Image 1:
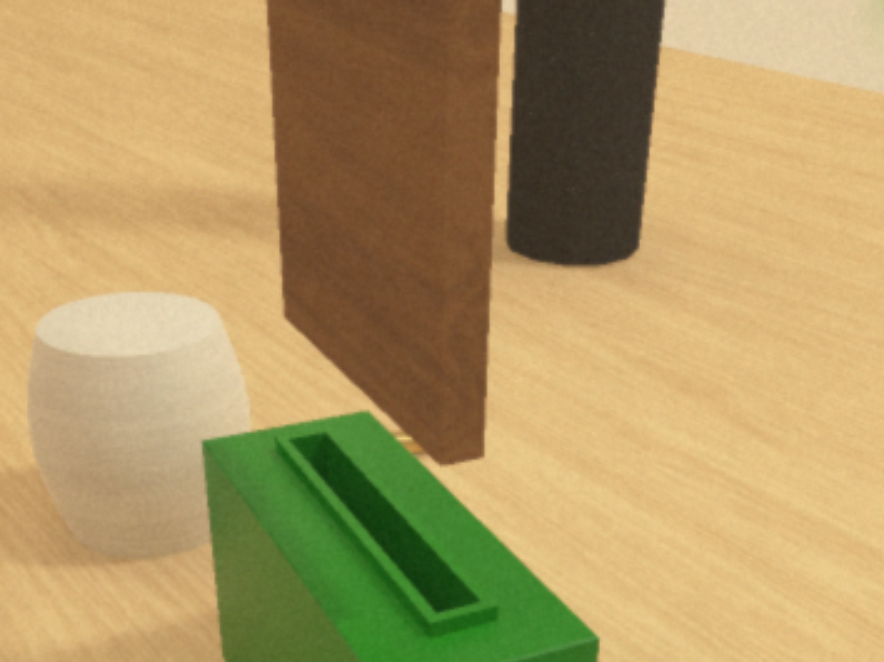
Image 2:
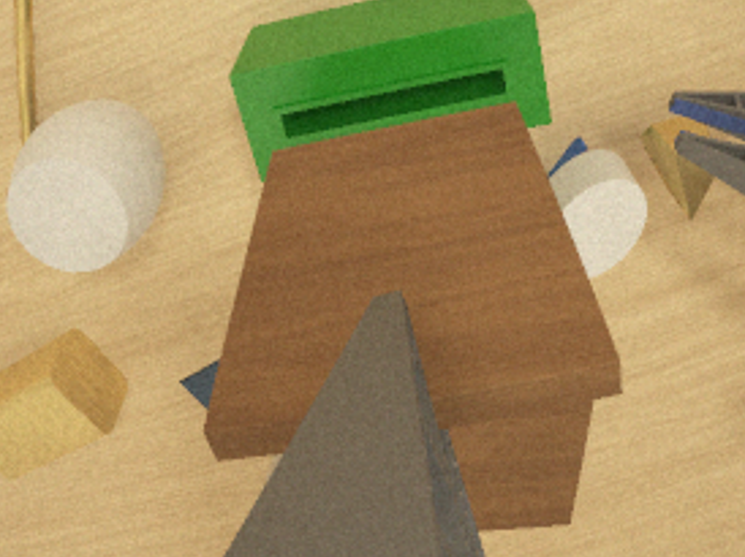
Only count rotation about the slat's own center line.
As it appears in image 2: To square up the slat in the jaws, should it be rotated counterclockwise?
yes

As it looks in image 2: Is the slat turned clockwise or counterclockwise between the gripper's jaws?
clockwise

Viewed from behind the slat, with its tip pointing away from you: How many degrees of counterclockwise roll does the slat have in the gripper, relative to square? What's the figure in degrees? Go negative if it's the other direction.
-6
